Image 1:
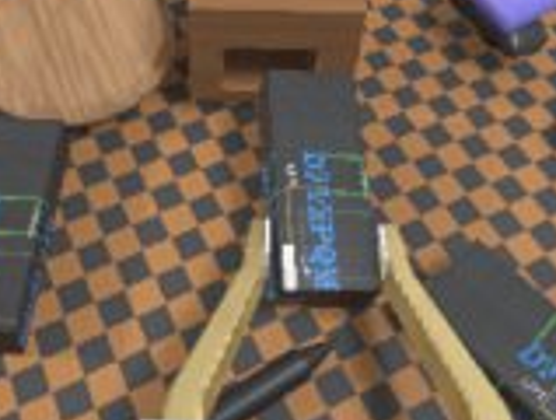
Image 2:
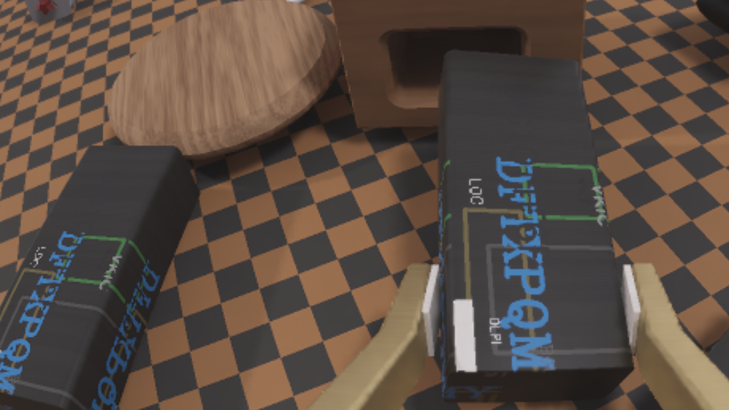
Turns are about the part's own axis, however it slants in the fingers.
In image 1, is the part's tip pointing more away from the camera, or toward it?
away
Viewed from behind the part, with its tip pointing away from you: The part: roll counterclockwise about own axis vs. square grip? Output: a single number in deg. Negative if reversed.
-11.5
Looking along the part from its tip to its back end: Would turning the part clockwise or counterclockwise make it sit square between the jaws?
clockwise
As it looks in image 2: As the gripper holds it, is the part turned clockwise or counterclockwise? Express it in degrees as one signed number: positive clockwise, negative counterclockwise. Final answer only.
11.5
